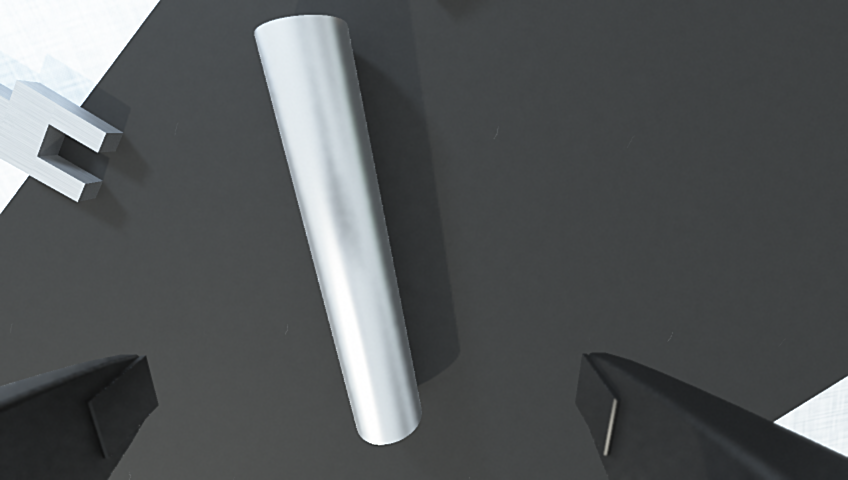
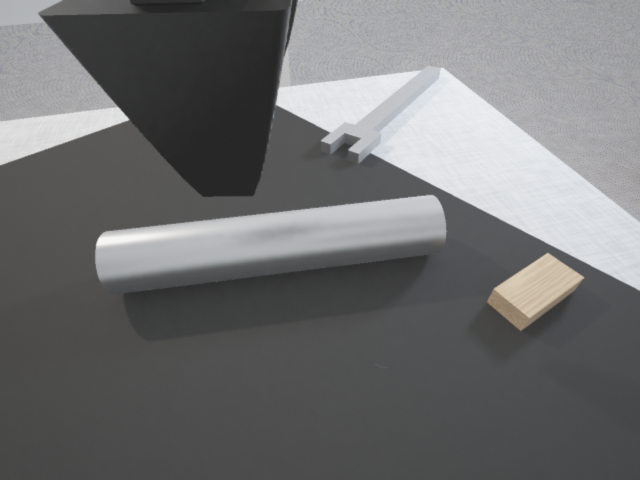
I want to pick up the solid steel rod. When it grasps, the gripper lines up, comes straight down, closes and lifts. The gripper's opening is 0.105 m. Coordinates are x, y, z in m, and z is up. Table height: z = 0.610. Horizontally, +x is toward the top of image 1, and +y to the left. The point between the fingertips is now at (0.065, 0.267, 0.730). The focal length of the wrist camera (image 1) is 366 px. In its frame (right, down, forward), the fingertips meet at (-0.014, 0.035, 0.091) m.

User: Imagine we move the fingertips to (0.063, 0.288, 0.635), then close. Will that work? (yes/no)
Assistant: no

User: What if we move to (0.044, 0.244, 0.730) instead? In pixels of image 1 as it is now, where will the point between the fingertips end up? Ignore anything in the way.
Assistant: (457, 448)

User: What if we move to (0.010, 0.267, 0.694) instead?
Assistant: (386, 439)

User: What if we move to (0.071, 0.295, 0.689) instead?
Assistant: (303, 290)
